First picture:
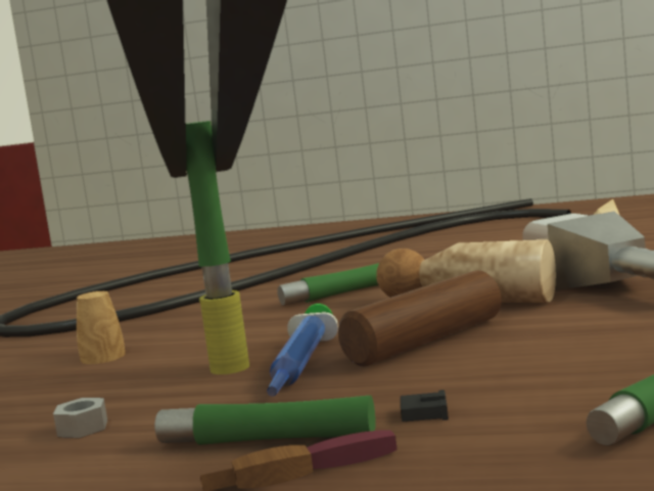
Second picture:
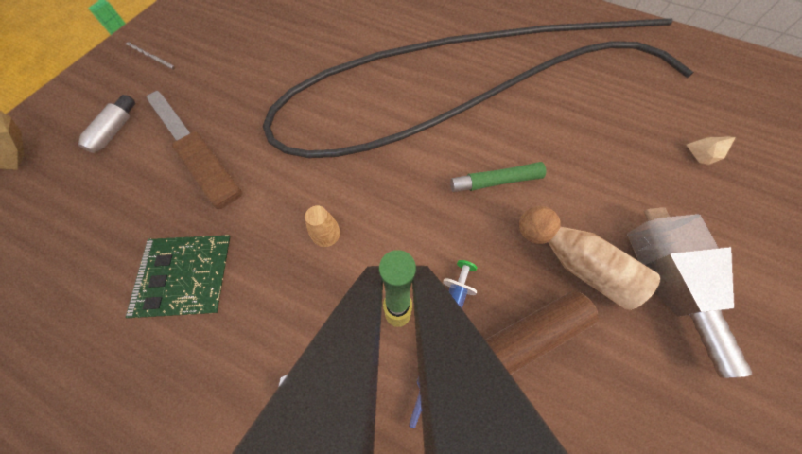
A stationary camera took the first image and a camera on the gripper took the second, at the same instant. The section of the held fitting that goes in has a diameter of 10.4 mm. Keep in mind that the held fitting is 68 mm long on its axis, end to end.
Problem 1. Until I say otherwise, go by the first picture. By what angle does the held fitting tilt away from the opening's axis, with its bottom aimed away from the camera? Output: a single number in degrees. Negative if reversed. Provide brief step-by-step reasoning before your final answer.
If it were straight, the held fitting would be seen about 78° from end-on
It's seen about 78° from end-on
Its upper end leans 78 - 78 = 0°
So: 0
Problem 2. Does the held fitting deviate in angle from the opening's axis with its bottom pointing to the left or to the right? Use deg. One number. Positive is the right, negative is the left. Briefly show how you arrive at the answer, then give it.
Bottom at (219, 295)
50 mm back along its center line: (201, 170)
If it were straight, that would be at (201, 170)
The difference has a component of 0.1 px to the right
At about 2.59 px/mm, that's 0.1 / 2.59 = 0.0 mm
Its upper end leans asin(0.0 / 50) = 0° that way
So: 0
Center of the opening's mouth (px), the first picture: (219, 295)
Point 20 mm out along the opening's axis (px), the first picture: (212, 246)
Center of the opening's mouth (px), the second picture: (397, 304)
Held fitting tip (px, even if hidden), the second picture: (397, 304)
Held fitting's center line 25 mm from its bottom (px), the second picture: (397, 294)
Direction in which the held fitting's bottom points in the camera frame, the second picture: [-0.01, 0.41, 0.91]
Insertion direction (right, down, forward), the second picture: [-0.01, 0.41, 0.91]
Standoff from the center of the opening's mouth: 0.2 mm
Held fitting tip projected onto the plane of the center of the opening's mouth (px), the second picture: (397, 304)
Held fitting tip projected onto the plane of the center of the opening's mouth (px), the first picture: (219, 295)
